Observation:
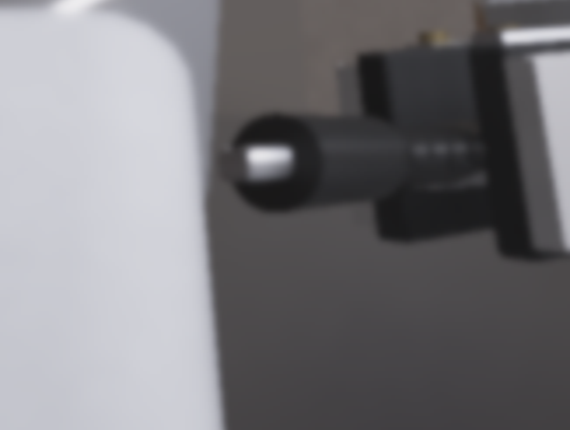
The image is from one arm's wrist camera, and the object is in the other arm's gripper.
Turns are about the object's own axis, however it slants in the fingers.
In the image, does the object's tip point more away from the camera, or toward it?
toward
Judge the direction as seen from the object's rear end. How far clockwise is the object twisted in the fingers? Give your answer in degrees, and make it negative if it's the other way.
5
